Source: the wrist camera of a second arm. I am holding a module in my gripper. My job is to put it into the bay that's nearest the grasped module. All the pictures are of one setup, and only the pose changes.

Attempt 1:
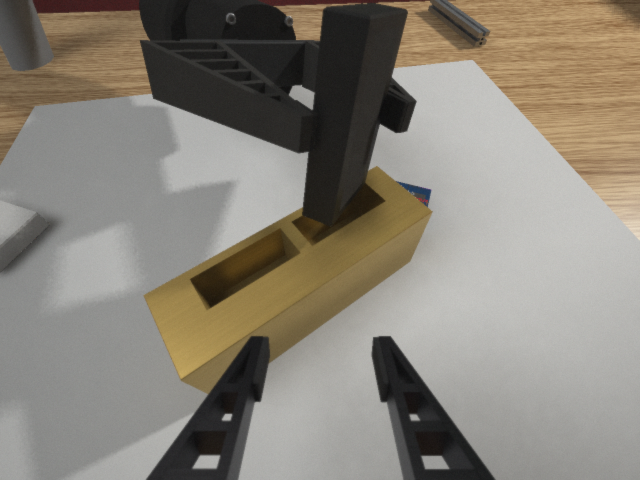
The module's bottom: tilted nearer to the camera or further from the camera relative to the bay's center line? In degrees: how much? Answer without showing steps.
nearer, 14°

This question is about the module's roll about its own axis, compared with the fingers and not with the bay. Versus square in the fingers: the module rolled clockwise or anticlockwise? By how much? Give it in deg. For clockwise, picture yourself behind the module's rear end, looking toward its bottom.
anticlockwise, 29°

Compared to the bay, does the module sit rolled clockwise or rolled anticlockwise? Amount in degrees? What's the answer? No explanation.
anticlockwise, 27°

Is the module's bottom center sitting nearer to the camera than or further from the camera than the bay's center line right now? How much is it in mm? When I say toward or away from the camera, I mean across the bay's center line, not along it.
further, 2.8 mm

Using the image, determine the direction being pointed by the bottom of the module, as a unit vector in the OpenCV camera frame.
[-0.12, 0.74, 0.67]

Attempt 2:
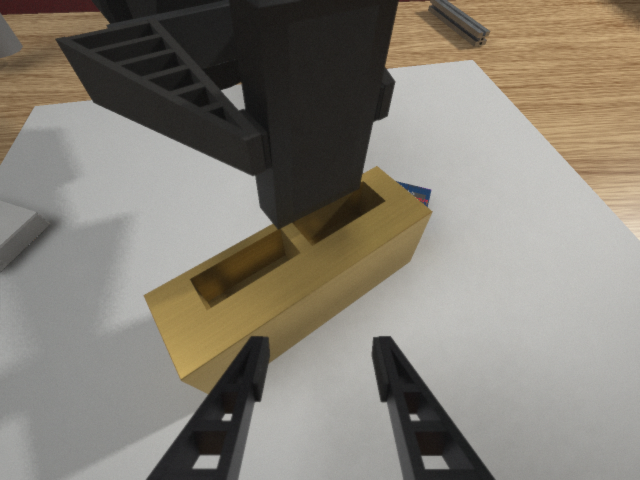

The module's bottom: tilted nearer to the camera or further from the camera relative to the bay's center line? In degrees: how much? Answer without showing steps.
nearer, 3°

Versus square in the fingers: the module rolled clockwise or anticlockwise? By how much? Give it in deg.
0°

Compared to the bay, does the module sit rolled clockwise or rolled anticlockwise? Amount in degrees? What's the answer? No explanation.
0°

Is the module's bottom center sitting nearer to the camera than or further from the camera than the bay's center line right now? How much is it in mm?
nearer, 8.0 mm

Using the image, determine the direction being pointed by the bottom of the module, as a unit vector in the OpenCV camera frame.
[-0.05, 0.60, 0.80]

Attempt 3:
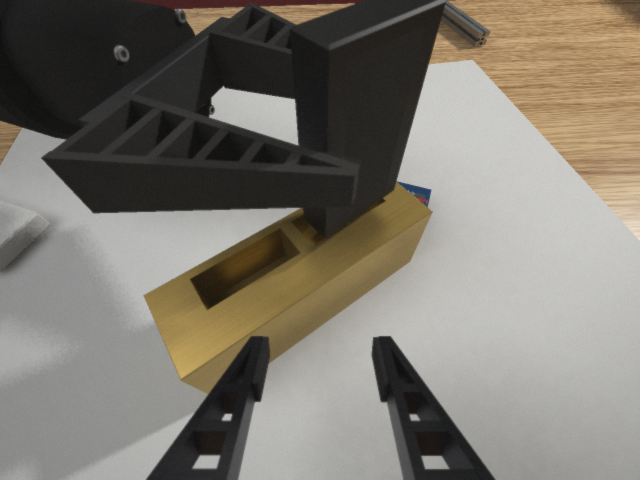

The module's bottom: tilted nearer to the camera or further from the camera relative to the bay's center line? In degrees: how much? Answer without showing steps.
0°

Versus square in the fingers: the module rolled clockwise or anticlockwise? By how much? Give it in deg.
clockwise, 28°

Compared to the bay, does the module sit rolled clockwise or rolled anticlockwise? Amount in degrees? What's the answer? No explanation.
anticlockwise, 5°

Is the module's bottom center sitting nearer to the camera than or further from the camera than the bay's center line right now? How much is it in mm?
nearer, 5.5 mm

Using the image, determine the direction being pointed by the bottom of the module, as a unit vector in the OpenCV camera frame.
[0.00, 0.57, 0.82]

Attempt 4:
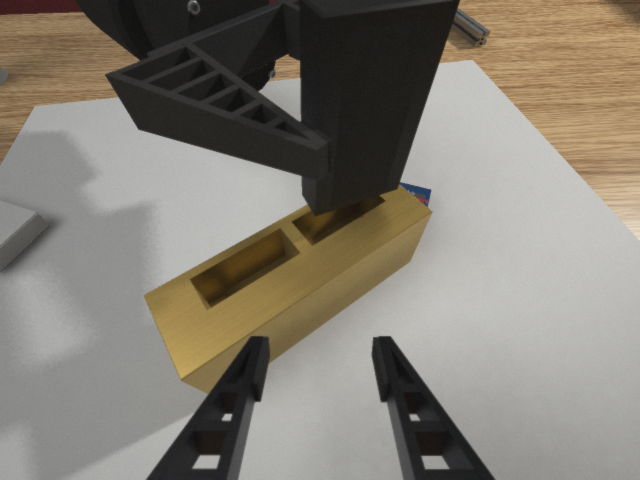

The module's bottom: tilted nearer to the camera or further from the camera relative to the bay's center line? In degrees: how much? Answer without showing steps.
nearer, 2°

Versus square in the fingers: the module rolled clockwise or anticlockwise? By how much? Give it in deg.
clockwise, 18°

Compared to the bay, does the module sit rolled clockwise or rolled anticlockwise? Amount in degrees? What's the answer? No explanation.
clockwise, 11°

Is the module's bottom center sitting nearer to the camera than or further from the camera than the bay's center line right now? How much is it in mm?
further, 1.7 mm

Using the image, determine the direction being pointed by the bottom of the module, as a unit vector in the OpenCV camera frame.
[-0.04, 0.59, 0.81]

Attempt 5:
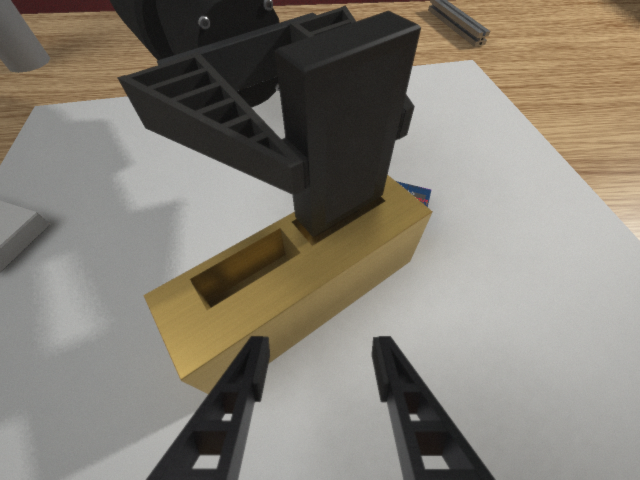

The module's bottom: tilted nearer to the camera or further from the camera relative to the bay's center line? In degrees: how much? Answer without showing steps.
0°

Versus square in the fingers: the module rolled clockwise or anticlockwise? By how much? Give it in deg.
0°

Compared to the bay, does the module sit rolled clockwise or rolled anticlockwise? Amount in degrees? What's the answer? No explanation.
0°

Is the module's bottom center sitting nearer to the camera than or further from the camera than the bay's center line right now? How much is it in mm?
0.0 mm

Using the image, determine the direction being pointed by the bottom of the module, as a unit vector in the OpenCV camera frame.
[0.01, 0.56, 0.83]

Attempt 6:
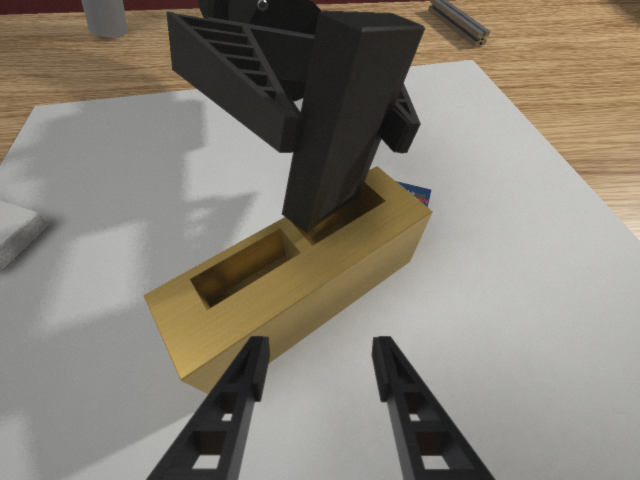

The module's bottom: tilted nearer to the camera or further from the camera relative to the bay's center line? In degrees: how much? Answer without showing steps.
nearer, 11°

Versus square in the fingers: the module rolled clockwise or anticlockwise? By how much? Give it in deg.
anticlockwise, 31°

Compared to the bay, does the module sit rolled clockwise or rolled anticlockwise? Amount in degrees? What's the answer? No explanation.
anticlockwise, 15°

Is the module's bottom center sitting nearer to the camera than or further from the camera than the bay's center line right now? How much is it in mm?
nearer, 2.3 mm

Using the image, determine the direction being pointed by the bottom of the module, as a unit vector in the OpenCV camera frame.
[-0.22, 0.68, 0.69]

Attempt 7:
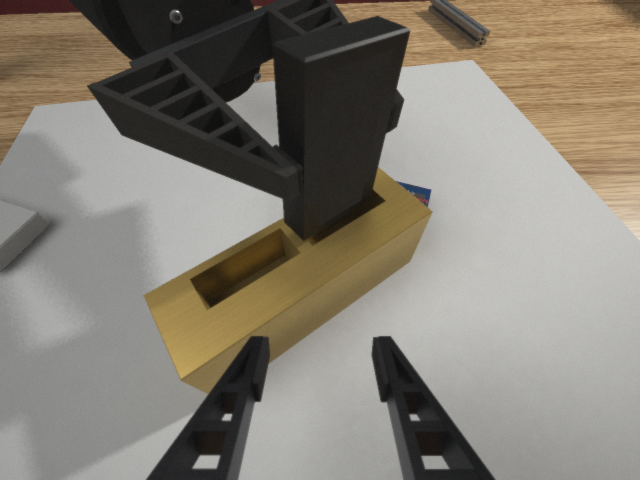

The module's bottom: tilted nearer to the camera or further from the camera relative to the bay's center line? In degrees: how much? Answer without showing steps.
nearer, 5°

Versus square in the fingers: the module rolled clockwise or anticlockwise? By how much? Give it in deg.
clockwise, 1°

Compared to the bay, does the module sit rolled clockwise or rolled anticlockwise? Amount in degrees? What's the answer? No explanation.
anticlockwise, 4°

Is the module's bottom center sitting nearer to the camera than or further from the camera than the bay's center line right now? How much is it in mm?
nearer, 3.1 mm

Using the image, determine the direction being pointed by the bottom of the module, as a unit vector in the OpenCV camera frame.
[-0.05, 0.62, 0.78]

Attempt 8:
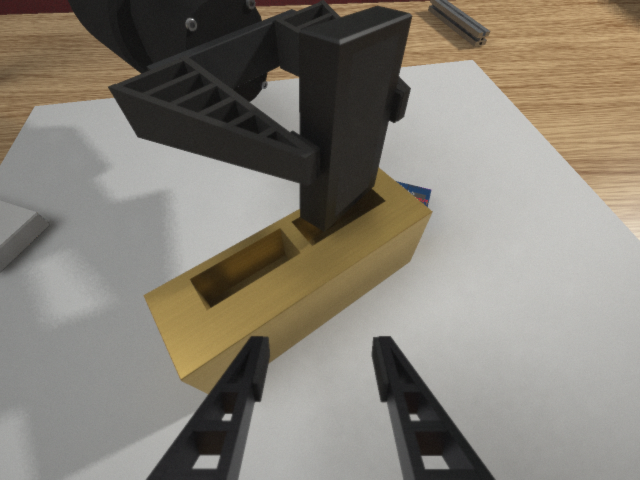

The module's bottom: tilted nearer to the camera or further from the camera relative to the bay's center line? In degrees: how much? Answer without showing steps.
nearer, 7°

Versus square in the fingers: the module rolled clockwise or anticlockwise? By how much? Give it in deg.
anticlockwise, 7°

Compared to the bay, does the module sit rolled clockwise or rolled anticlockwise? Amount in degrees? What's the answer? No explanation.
anticlockwise, 16°

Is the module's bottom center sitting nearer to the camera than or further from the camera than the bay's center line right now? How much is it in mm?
further, 3.5 mm

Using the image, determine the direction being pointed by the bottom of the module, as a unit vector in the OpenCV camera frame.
[-0.05, 0.66, 0.75]
